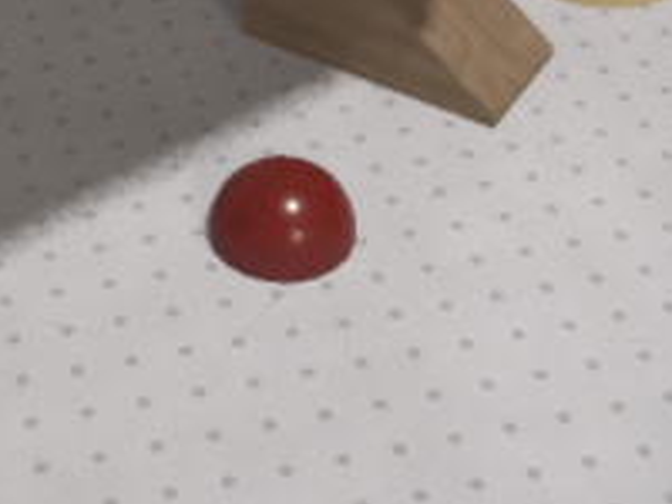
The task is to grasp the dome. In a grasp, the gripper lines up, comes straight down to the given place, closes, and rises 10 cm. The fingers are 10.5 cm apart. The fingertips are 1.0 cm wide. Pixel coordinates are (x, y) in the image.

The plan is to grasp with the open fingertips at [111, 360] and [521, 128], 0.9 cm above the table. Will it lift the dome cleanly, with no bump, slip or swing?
No
